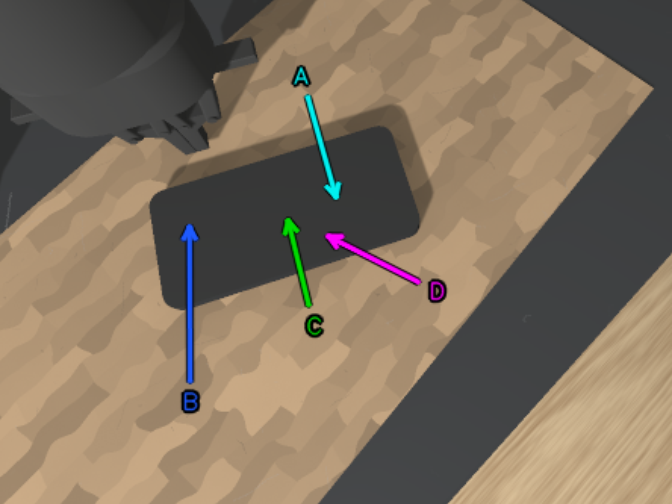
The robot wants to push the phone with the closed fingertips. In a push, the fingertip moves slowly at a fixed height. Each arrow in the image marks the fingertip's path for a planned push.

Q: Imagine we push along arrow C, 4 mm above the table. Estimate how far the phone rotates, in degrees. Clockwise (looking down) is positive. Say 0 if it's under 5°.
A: 0
